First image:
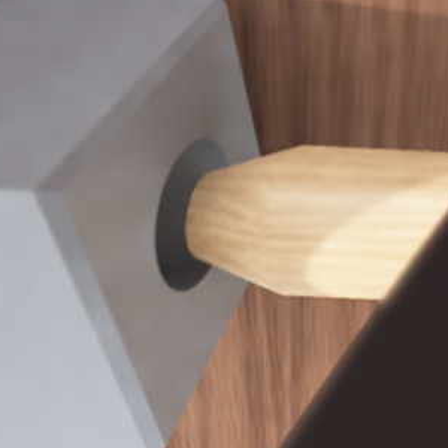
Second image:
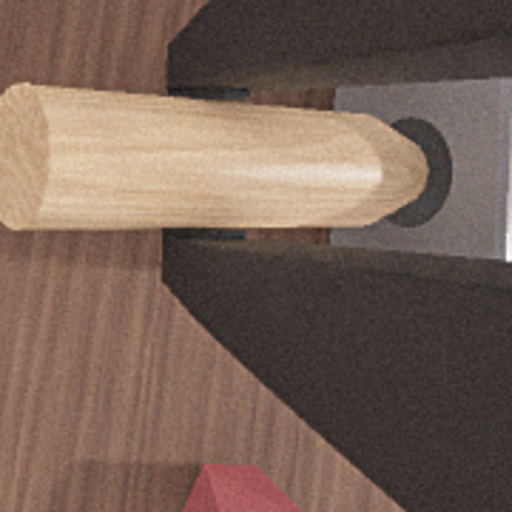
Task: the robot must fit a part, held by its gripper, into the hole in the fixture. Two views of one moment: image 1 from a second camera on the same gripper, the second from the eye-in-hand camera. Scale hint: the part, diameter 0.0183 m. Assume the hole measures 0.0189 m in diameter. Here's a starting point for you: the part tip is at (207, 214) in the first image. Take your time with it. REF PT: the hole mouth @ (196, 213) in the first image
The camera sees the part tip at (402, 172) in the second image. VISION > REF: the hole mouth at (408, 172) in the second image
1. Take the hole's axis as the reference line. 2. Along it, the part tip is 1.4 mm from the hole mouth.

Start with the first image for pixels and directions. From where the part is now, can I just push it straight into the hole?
Yes. It's lined up and straight, so slide it straight in.
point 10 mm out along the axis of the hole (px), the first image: (277, 217)
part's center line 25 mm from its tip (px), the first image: (408, 223)
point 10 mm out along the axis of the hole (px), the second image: (367, 170)
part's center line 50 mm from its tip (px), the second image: (159, 162)
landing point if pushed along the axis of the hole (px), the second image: (408, 172)
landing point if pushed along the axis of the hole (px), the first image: (196, 214)
